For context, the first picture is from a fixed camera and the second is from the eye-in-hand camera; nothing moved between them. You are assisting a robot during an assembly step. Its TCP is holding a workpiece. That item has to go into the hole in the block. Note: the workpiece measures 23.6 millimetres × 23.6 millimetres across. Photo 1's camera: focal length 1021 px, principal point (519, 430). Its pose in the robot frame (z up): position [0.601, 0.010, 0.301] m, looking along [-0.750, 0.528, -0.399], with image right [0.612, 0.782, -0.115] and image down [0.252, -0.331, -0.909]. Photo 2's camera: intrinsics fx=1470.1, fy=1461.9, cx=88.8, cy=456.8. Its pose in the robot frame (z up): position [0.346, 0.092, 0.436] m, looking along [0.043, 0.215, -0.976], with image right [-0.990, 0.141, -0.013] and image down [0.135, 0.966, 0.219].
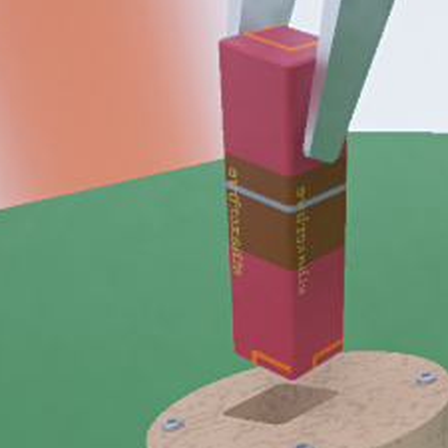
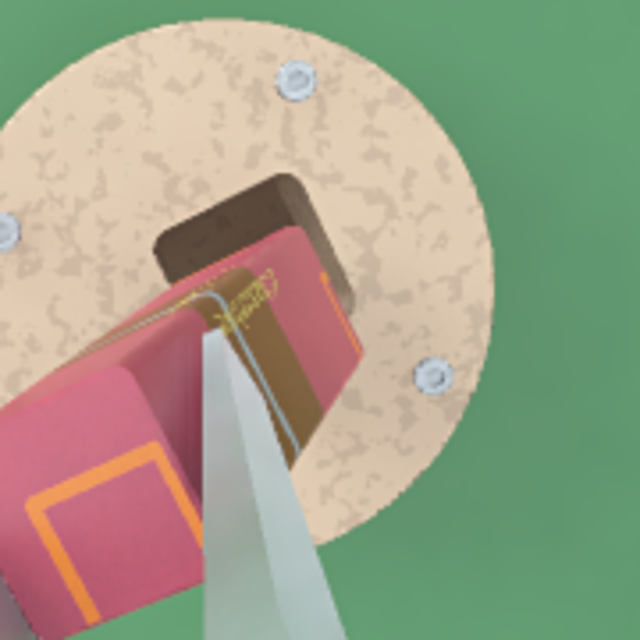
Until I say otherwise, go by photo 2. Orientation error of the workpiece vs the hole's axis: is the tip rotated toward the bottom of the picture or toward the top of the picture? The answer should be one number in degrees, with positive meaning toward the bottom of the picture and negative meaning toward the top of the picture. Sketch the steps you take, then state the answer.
Tip at (267, 321)
50 mm back along its center line: (182, 406)
If it were straight, that would be at (310, 374)
The difference has a component of 36.6 px toward the bottom of the picture
At about 7.95 px/mm, that's 36.6 / 7.95 = 4.6 mm
Its tail end leans asin(4.6 / 50) = 5° that way, so its tip points toward the top of the picture
Answer: -5
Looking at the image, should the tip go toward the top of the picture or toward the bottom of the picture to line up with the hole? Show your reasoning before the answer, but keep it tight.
Tip at (267, 321), hole at (254, 275)
Gap along the axis ≈ 14.6 mm
Pushed straight in, it lands at (257, 310)
Its miss has a component of 34.9 px toward the bottom of the picture
Scale that way ≈ 6.05 px/mm
Offset = 34.9 / 6.05 = 5.8 mm
Answer: up
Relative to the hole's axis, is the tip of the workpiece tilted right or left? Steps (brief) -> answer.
Tip at (267, 321)
50 mm back along its center line: (182, 406)
If it were straight, that would be at (310, 374)
The difference has a component of 124.6 px left
At about 8.12 px/mm, that's 124.6 / 8.12 = 15.3 mm
Its tail end leans asin(15.3 / 50) = 18° that way, so its tip points right
Answer: right
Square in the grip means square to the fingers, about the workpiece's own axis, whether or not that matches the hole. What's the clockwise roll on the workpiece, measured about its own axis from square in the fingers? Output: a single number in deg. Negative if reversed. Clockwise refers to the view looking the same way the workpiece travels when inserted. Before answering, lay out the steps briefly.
Across its tip, its midline runs from (234, 258) to (299, 385)
Square in the fingers, that would run from (235, 257) to (298, 385)
So it's rolled about 1° counterclockwise
Answer: -1
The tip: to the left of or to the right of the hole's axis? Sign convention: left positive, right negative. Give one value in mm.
-0.6
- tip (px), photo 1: (289, 351)
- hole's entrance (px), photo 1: (281, 402)
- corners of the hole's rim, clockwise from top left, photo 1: (217, 414), (281, 382), (344, 391), (280, 426)
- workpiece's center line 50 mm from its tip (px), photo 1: (287, 194)
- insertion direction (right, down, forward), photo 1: [0.12, 0.91, 0.40]
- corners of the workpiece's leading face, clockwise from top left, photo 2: (172, 289), (298, 225), (364, 355), (237, 413)
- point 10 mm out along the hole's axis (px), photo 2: (261, 281)
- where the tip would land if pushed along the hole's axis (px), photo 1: (299, 397)
